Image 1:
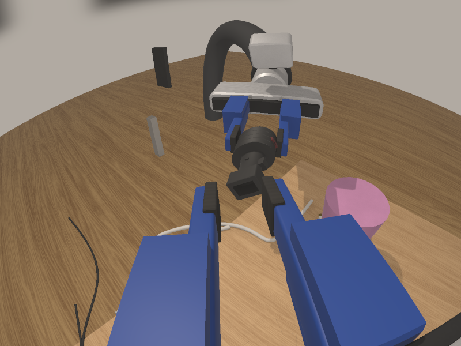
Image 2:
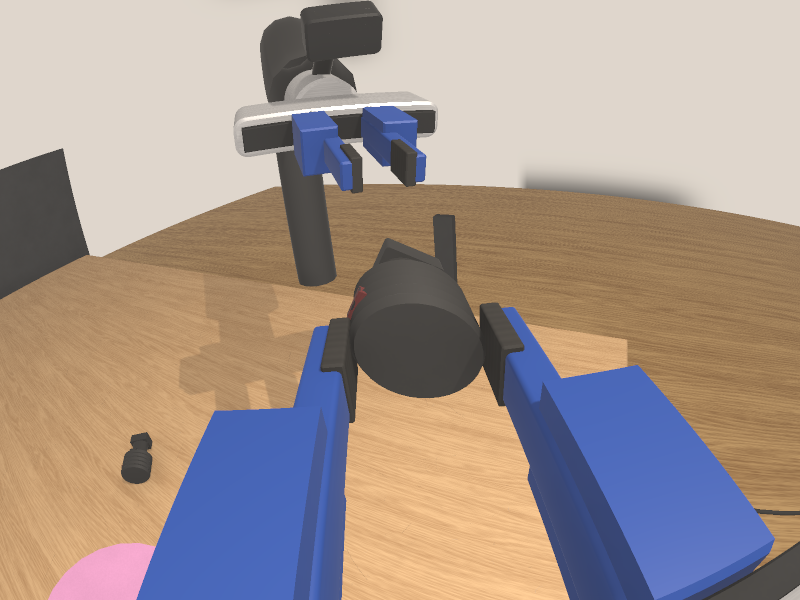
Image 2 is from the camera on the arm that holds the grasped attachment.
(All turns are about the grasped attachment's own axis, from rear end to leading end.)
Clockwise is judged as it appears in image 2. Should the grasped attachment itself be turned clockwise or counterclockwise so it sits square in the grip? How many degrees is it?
counterclockwise, 29.0 deg

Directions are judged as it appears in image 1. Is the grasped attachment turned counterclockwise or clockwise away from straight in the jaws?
counterclockwise

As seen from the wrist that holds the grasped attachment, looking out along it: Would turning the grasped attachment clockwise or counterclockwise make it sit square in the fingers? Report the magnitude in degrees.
counterclockwise, 29.0 deg
